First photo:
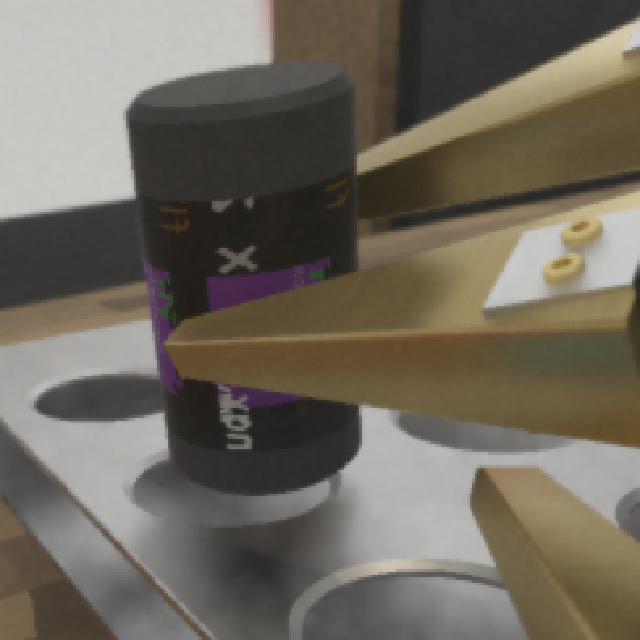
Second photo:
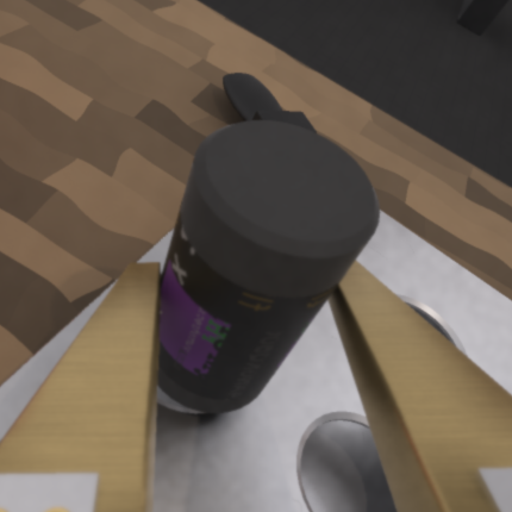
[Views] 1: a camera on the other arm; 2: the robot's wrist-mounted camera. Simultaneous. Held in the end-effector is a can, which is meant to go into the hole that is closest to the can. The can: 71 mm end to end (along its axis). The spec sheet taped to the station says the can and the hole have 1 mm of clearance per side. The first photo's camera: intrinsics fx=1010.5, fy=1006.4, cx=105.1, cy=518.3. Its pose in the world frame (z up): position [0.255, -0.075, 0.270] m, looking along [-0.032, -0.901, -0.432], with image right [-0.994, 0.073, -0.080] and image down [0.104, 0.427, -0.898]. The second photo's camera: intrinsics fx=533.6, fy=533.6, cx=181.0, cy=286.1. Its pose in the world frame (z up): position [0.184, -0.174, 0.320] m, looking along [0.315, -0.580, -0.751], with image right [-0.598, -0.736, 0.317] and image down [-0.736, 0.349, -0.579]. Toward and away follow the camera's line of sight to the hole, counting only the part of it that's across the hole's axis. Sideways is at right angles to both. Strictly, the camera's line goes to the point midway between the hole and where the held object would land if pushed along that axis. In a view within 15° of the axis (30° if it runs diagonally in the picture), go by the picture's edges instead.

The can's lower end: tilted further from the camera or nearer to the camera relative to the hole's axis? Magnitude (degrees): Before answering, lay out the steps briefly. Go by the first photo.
If it were straight, the can would be seen about 68° from end-on
It's seen about 61° from end-on
Its top leans 68 - 61 = 7° nearer to the camera, so its lower end points further from the camera
Final answer: 7 degrees further

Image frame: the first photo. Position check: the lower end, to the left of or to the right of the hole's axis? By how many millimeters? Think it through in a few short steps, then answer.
Lower end at (264, 452), hole at (230, 478)
Gap along the axis ≈ 5.0 mm
Pushed straight in, it lands at (264, 474)
Its miss has a component of 34.3 px to the right
Scale that way ≈ 4.92 px/mm
Offset = 34.3 / 4.92 = 7.0 mm
Final answer: 7.0 mm right

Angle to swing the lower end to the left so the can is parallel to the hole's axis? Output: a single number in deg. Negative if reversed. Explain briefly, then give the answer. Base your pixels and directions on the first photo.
Lower end at (264, 452)
50 mm back along its center line: (246, 206)
If it were straight, that would be at (261, 198)
The difference has a component of 15.7 px to the left
At about 5.63 px/mm, that's 15.7 / 5.63 = 2.8 mm
Its top leans asin(2.8 / 50) = 3° that way, so its lower end points to the right
Final answer: 3

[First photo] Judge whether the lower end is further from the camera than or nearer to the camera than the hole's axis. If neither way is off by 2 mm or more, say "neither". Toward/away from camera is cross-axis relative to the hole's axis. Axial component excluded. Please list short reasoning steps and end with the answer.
The first photo: lower end at (264, 452), hole at (230, 478)
The second photo: lower end at (206, 355), hole at (186, 345)
Let g be the gap along the axis, d the offset away from the first photo's camera, and s the offset to the right in the first photo
s ≈ 7.0 mm
In the first photo it looks 5.1 mm out along the axis: 0.92 g + 0.4 d - 0.01 s = 5.1
In the second photo it looks 6.5 mm across the axis (right is positive): 0.55 d + 0.83 s = 6.5
Solving: g = 5.1 mm, d = 1.3 mm
Final answer: neither
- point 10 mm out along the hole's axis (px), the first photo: (229, 432)
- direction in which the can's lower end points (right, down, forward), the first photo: [0.15, 0.84, 0.52]
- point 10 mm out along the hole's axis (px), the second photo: (197, 328)
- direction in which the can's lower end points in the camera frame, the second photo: [-0.20, 0.60, 0.78]
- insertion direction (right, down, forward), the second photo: [-0.32, 0.58, 0.75]
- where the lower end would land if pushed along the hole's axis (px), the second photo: (200, 363)
